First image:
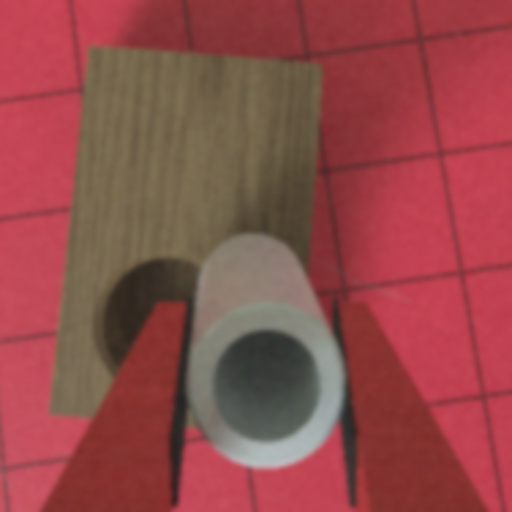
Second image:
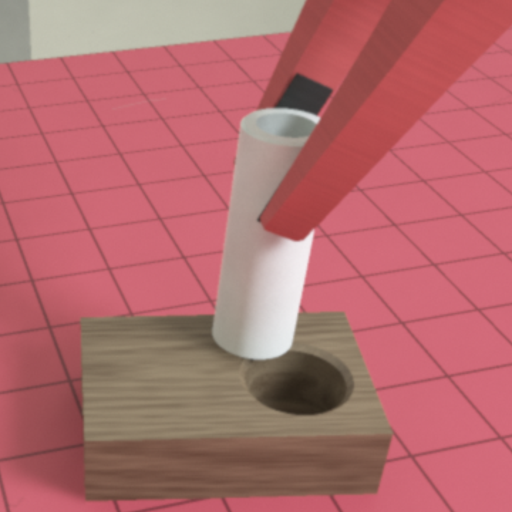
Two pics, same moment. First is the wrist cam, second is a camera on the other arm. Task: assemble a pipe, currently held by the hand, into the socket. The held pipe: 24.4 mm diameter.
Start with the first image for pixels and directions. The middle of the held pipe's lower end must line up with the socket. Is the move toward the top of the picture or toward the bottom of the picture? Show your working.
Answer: Tip at [252, 287], socket at [165, 324]
Gap along the axis ≈ 0.9 mm
Pushed straight in, it lands at [252, 287]
Its miss has a component of 38.0 px toward the top of the picture
Scale that way ≈ 4.51 px/mm
Offset = 38.0 / 4.51 = 8.4 mm
Final answer: down
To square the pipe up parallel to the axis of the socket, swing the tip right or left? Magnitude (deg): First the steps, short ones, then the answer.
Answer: Tip at [252, 287]
50 mm back along its center line: [261, 350]
If it were straight, that would be at [249, 335]
The difference has a component of 12.4 px right
At about 5.79 px/mm, that's 12.4 / 5.79 = 2.1 mm
Its tail end leans asin(2.1 / 50) = 2° that way, so its tip points left
Final answer: right, 2 degrees
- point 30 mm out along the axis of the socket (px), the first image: [148, 356]
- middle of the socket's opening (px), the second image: [296, 377]
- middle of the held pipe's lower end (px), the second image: [252, 335]
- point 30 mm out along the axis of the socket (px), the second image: [310, 293]
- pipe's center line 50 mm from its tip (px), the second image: [276, 188]
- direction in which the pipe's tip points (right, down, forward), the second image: [-0.03, 0.81, 0.59]
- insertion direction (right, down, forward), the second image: [0.01, 0.78, 0.63]
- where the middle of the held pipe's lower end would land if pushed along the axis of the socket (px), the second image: [251, 337]
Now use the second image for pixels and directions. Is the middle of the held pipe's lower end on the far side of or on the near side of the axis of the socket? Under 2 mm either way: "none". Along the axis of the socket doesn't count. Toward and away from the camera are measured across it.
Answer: far side
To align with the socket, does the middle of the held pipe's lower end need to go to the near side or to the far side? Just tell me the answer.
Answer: near side
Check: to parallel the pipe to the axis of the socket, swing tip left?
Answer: no
